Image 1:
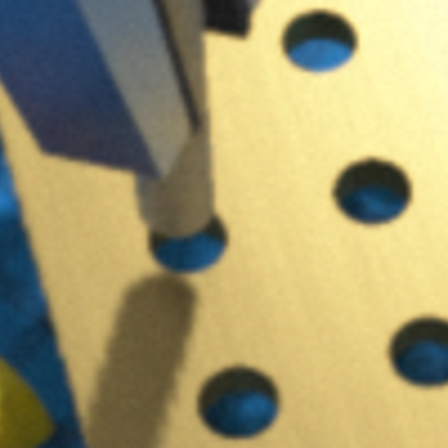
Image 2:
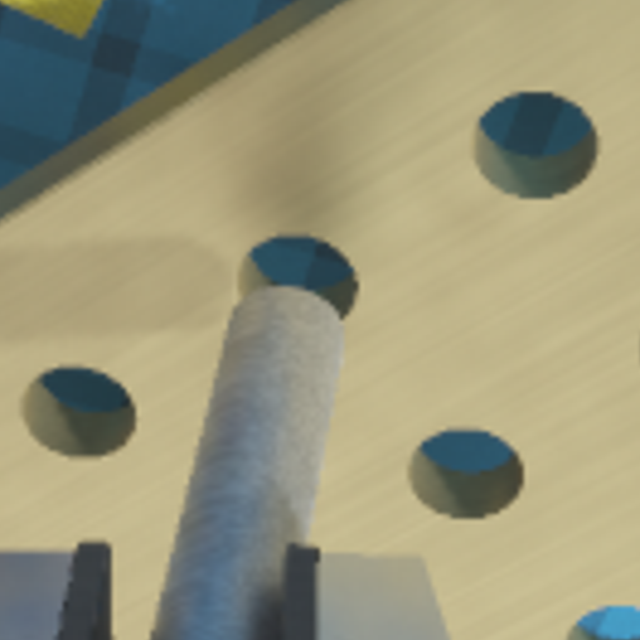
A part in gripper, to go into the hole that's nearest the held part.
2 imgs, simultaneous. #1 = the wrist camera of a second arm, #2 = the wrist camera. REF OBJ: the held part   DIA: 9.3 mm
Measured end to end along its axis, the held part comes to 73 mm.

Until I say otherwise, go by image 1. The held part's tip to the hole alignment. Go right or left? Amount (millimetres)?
0.7 mm right
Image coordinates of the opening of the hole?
(187, 239)
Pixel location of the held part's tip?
(176, 205)
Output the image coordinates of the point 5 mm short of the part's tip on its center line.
(174, 183)
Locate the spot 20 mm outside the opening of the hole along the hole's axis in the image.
(173, 144)
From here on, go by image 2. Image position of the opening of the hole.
(297, 285)
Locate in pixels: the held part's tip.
(287, 328)
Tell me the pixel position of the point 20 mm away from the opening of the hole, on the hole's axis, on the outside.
(271, 437)
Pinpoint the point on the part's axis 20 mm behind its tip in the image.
(249, 502)
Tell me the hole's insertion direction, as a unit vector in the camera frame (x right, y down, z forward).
[0.07, -0.52, 0.85]
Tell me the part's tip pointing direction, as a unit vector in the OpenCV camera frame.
[0.11, -0.56, 0.82]
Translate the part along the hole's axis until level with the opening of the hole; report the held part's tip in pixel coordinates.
(296, 277)
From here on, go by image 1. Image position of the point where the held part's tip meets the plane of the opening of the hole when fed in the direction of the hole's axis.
(181, 237)
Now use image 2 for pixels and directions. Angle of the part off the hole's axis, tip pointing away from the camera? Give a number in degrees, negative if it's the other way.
-3
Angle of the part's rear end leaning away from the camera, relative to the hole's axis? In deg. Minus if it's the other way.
3
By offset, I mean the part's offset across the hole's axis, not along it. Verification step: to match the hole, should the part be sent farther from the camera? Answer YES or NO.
YES
